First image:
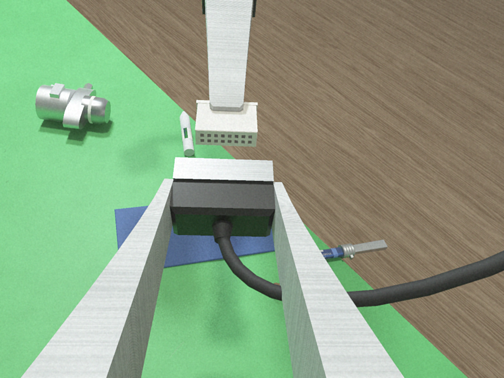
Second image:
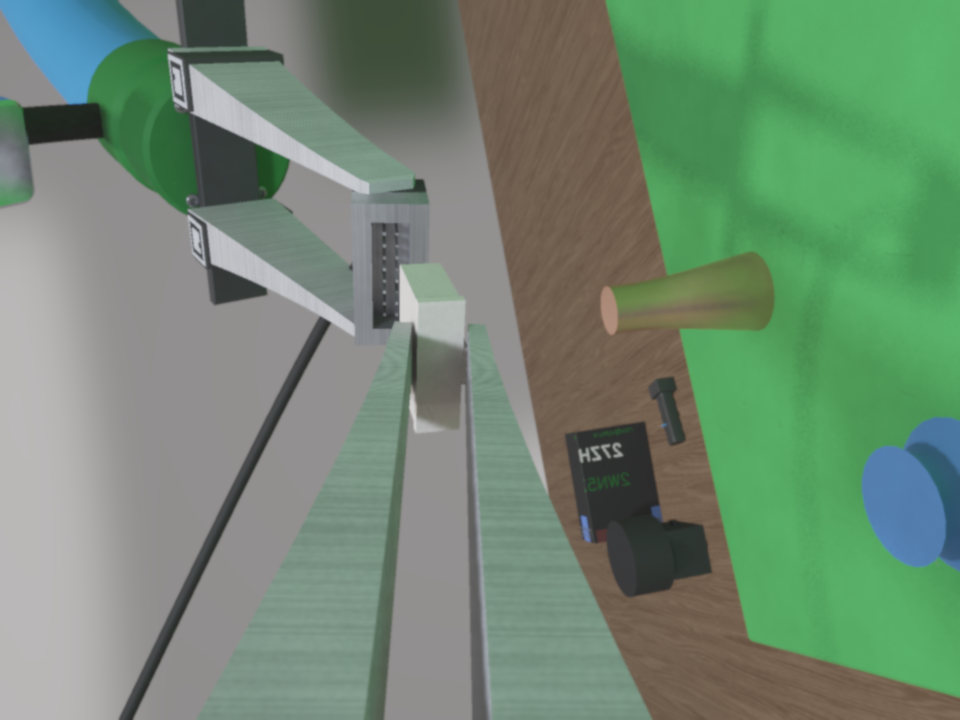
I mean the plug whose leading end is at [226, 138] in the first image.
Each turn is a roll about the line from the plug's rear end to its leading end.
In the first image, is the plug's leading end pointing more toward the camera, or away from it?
Toward
